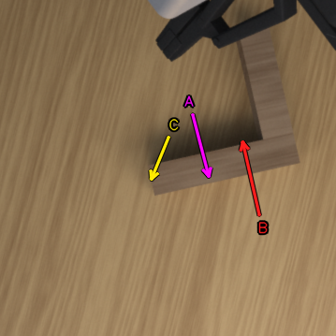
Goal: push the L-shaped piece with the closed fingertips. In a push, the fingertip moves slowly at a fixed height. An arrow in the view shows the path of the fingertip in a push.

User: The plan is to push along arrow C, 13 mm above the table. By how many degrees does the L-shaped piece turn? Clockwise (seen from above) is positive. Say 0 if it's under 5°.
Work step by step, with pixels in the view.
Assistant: The push goes from [168, 137] to [151, 179].
In the view, it goes mostly down.
The center of mass is at [240, 131].
The push's line passes left of the center of mass.
Pushing down, left of the center of mass, turns it counterclockwise.
Answer: -11
